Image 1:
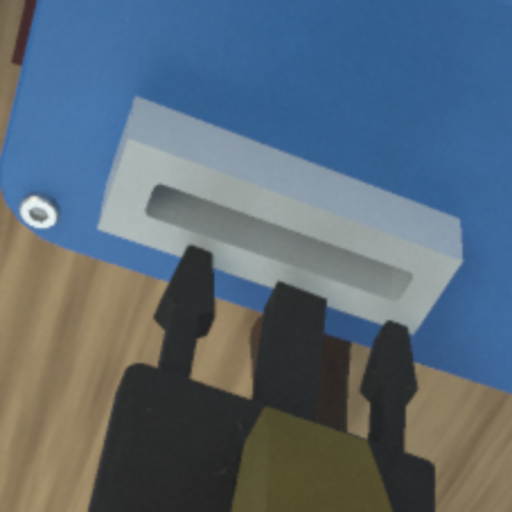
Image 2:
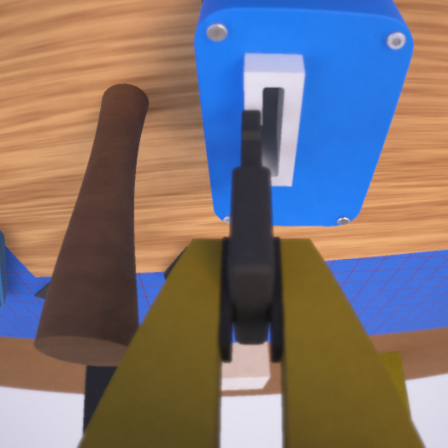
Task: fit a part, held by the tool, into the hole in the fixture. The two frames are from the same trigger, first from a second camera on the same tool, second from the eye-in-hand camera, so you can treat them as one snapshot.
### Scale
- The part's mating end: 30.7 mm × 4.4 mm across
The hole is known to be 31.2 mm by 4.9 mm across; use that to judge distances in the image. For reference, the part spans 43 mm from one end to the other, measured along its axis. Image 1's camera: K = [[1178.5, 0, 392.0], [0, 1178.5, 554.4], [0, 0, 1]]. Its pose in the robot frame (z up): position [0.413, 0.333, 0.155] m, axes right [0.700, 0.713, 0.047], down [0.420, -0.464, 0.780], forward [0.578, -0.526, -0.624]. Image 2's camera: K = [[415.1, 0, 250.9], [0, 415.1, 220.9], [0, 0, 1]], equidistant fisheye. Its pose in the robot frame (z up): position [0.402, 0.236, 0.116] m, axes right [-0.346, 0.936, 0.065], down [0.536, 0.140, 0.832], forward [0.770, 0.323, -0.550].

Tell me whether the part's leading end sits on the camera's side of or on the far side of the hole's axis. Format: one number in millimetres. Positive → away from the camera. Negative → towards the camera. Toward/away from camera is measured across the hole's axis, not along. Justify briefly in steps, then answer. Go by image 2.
Image 2: leading end at (251, 153), hole at (271, 136)
Image 1: leading end at (296, 299), hole at (283, 245)
Let g be the gap along the axis, d the offset away from image 2's camera, and s the offset to the right in image 2
s ≈ -5.0 mm
In image 2 it looks 4.1 mm out along the axis: 0.71 g + 0.71 d + 0.02 s = 4.1
In image 1 it looks 1.8 mm across the axis (right is positive): 0.95 d + 0.3 s = 1.8
Solving: g = 2.4 mm, d = 3.5 mm
Answer: 3.5
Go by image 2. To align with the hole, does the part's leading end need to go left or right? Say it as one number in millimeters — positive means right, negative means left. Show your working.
Leading end at (251, 153), hole at (271, 136)
Gap along the axis ≈ 2.5 mm
Pushed straight in, it lands at (251, 146)
Its miss has a component of 20.0 px left
Scale that way ≈ 3.99 px/mm
Offset = 20.0 / 3.99 = 5.0 mm
Answer: 5.0
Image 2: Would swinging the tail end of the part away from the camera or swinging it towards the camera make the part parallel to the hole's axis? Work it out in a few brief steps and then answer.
Leading end at (251, 153)
30 mm back along its center line: (251, 256)
If it were straight, that would be at (249, 260)
The difference has a component of 3.8 px towards the camera
At about 2.3 px/mm, that's 3.8 / 2.3 = 1.7 mm
Its tail end leans asin(1.7 / 30) = 3° that way, so its leading end points away from the camera
Answer: Away
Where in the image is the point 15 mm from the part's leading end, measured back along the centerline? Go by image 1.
(285, 392)
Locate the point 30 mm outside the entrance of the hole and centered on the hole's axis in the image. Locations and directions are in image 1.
(271, 448)
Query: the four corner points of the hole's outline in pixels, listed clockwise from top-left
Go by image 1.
(155, 181), (415, 274), (397, 302), (143, 215)
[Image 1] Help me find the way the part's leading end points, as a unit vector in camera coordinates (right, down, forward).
[0.03, -0.80, 0.60]
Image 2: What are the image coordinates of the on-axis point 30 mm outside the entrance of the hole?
(273, 241)
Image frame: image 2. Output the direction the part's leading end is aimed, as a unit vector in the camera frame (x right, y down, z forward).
[0.00, -0.80, 0.60]
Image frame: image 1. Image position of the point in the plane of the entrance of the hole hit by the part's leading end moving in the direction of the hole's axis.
(296, 285)
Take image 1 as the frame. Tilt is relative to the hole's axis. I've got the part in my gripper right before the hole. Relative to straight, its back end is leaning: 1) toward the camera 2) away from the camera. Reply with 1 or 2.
1
